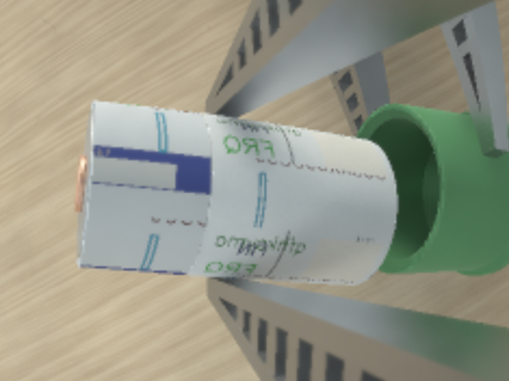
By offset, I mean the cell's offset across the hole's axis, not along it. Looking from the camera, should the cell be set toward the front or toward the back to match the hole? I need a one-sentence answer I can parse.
It should be set toward the back.
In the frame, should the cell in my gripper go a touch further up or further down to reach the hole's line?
up
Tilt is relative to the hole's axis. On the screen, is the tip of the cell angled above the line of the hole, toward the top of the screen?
No
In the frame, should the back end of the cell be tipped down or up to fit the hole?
down
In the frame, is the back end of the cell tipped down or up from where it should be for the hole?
up
